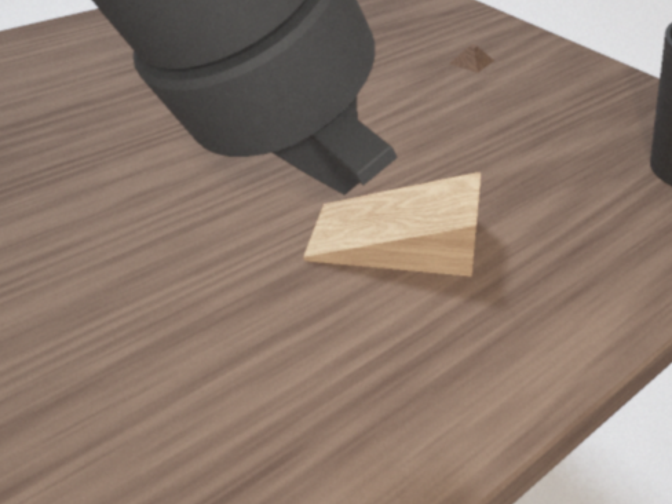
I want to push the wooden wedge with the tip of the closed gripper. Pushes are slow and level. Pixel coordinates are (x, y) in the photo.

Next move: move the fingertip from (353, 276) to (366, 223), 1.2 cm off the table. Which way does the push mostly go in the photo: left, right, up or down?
up

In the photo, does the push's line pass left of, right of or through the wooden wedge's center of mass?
Left of it

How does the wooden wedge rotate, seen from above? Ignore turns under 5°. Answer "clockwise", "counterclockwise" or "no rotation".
clockwise
